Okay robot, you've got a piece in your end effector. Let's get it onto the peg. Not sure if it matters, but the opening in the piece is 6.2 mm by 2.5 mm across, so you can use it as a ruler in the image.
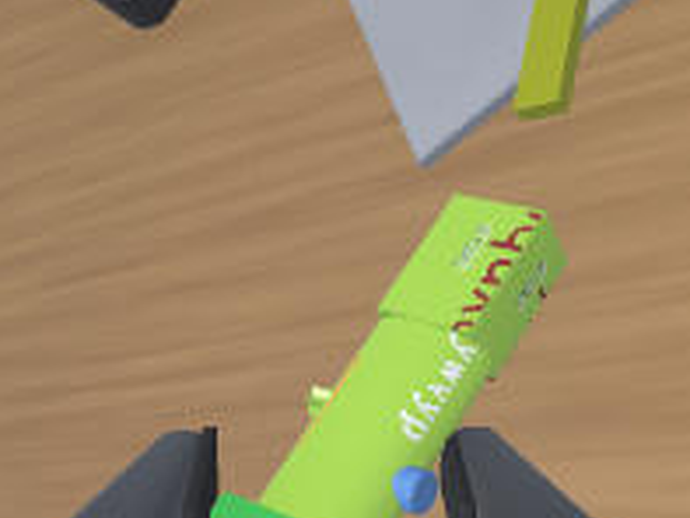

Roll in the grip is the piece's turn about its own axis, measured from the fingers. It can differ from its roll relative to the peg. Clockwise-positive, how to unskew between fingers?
+27°
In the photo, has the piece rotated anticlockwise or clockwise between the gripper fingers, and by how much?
It has rotated 27° anticlockwise between the fingers.
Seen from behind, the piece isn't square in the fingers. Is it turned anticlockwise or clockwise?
anticlockwise
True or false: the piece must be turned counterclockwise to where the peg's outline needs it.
True
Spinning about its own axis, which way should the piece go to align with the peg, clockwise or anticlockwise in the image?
It should go anticlockwise.
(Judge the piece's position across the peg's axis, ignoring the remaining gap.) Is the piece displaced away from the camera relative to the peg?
Yes
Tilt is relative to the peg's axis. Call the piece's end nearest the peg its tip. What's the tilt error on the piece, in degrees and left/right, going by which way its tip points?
19° right
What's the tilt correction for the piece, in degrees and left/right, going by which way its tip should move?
19° left
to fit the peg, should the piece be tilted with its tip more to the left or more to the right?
left
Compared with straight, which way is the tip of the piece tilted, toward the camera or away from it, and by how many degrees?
Away from the camera, 7°
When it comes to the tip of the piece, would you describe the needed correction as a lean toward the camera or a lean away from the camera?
Toward
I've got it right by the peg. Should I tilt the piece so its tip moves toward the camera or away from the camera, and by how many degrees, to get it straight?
Tip toward the camera, 7°
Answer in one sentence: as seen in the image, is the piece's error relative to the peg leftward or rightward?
Its error is leftward.
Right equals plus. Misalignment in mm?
-0.6 mm
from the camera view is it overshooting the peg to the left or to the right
to the left
